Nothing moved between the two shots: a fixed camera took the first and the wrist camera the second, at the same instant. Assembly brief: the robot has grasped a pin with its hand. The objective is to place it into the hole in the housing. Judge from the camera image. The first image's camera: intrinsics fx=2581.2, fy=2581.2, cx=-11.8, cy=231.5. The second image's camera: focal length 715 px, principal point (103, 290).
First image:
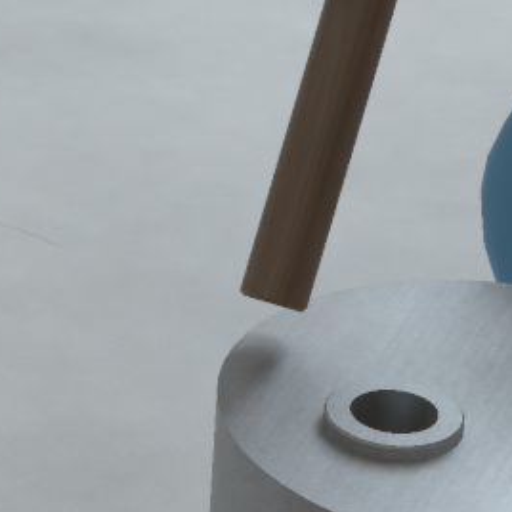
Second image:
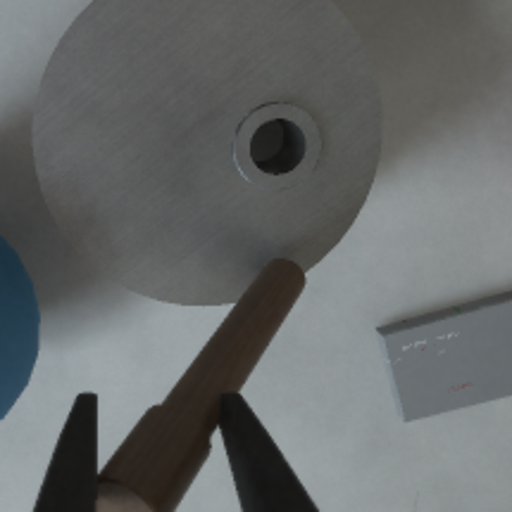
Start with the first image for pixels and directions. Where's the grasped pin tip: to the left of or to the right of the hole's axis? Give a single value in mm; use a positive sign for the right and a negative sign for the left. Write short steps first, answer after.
Tip at (271, 303), hole at (394, 411)
Gap along the axis ≈ 4.1 mm
Pushed straight in, it lands at (270, 325)
Its miss has a component of 130.4 px to the left
Scale that way ≈ 6.39 px/mm
Offset = 130.4 / 6.39 = 20.4 mm
Answer: -20.4
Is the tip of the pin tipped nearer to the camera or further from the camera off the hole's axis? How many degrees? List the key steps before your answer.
If it were straight, the pin would be seen about 63° from end-on
It's seen about 91° from end-on
Its back end leans 91 - 63 = 28° further from the camera, so its tip points nearer to the camera
Answer: Nearer, 28°
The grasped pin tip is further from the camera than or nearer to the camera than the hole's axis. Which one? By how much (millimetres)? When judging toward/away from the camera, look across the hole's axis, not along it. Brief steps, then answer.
Tip at (271, 303), hole at (394, 411)
Gap along the axis ≈ 4.1 mm
Pushed straight in, it lands at (270, 325)
Its miss has a component of 74.1 px further from the camera
Scale that way ≈ 3.02 px/mm
Offset = 74.1 / 3.02 = 24.5 mm
Answer: Further, 24.5 mm
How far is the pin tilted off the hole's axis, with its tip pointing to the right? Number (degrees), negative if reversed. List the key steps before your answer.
Tip at (271, 303)
30 mm back along its center line: (324, 126)
If it were straight, that would be at (283, 134)
The difference has a component of 37.7 px to the right
At about 6.31 px/mm, that's 37.7 / 6.31 = 6.0 mm
Its back end leans asin(6.0 / 30) = 12° that way, so its tip points to the left
Answer: -12
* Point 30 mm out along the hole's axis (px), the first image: (411, 235)
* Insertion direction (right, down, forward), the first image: [-0.01, 0.90, 0.44]
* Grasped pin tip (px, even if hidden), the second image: (284, 277)
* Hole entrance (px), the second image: (277, 147)
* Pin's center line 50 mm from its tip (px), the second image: (204, 393)
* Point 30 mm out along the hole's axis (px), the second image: (298, 158)
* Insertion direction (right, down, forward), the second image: [0.09, -0.27, 0.96]
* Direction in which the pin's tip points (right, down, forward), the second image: [0.50, -0.48, 0.72]
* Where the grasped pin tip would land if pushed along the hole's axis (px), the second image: (281, 273)
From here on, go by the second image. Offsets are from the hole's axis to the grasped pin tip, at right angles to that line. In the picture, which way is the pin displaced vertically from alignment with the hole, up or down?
Down
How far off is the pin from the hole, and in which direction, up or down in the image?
31.8 mm down
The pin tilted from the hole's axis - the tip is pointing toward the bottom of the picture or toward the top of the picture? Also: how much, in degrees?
Up, 16°
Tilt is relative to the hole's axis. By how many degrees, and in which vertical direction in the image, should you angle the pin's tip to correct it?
16° down
